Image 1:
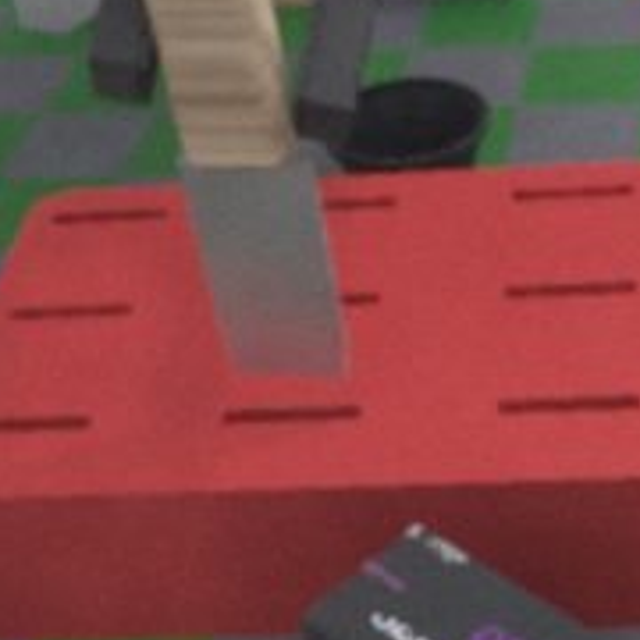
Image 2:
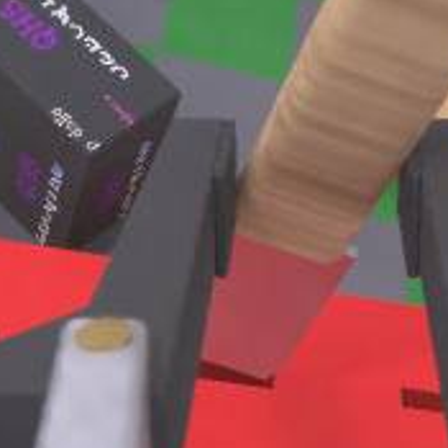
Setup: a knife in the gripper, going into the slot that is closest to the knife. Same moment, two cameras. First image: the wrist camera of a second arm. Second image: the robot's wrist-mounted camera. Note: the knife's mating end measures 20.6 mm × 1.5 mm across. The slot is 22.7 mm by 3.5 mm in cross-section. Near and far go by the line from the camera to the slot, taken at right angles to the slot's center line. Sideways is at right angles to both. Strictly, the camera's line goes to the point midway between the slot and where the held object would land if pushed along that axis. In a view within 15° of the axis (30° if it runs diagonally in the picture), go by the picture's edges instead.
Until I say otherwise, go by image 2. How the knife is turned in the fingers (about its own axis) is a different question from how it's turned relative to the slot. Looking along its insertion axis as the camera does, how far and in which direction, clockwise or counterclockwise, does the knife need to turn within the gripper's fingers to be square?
It needs to turn 10.6° counterclockwise in the fingers.

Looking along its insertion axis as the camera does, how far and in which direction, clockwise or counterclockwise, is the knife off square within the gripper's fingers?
It's 10.6° clockwise off square in the fingers.

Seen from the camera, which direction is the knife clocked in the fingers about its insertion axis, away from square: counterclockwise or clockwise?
clockwise

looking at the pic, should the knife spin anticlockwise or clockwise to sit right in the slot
anticlockwise

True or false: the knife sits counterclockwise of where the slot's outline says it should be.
False.

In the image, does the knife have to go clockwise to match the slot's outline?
No.

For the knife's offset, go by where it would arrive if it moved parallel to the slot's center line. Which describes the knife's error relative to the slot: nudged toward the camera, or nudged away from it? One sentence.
It's nudged toward the camera.

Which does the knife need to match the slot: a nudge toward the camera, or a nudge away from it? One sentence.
It needs a nudge away from the camera.

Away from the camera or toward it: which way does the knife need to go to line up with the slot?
away
